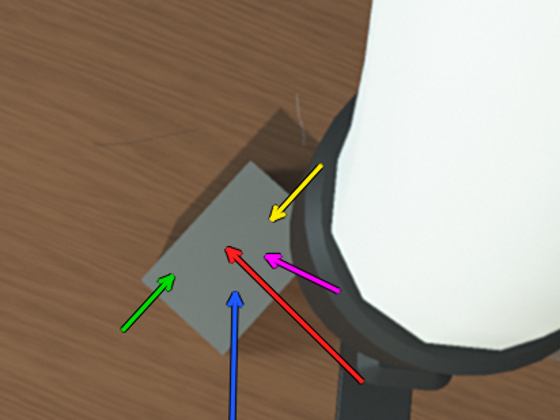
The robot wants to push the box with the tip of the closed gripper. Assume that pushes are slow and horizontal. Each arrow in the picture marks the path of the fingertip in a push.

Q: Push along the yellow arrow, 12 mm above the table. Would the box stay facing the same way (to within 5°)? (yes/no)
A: yes
